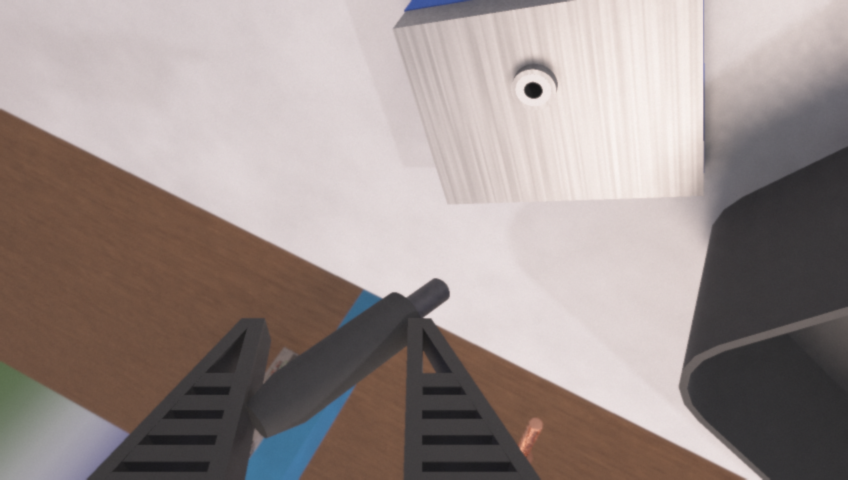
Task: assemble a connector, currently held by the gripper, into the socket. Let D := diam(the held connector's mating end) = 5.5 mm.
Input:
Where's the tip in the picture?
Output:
[443, 287]

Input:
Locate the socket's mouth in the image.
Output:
[533, 90]

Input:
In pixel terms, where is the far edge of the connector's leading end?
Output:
[441, 292]

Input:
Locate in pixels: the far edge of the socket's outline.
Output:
[530, 98]

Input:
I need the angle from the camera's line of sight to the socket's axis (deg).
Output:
30.6°

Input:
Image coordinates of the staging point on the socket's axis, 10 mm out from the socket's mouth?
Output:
[527, 107]

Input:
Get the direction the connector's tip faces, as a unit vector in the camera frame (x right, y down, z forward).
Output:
[0.71, -0.47, 0.52]

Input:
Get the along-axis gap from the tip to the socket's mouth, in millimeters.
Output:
89.0 mm

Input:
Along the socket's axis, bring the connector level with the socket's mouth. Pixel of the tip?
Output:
[521, 81]

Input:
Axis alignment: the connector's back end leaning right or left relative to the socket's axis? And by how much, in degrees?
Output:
left, 28.4°

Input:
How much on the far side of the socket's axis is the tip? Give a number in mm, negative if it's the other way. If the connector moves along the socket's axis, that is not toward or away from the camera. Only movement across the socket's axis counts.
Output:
-1.7

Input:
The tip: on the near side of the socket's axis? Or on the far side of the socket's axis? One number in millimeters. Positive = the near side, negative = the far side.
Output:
1.7
